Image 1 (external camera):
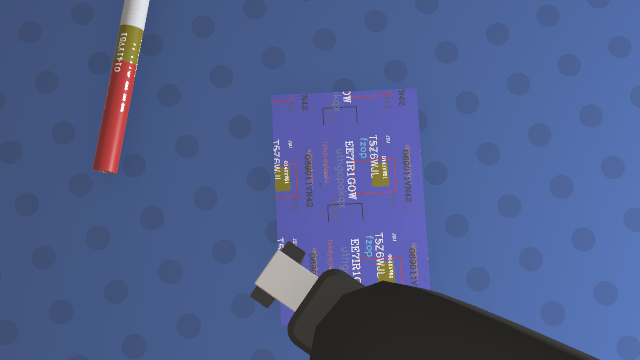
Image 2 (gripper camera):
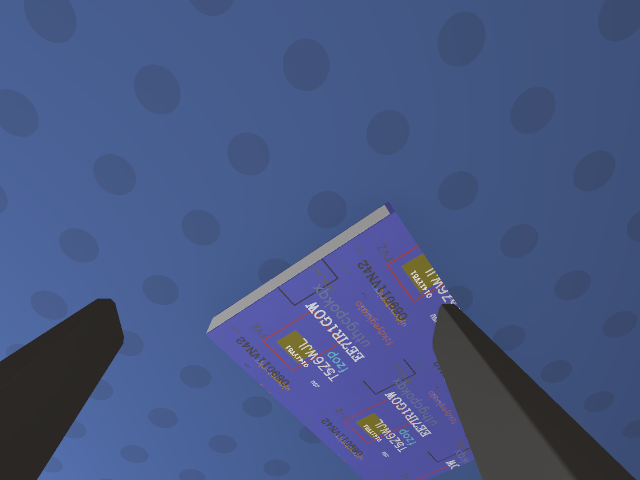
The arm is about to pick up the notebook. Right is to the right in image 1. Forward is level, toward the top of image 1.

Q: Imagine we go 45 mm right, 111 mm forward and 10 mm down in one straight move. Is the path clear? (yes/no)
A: yes
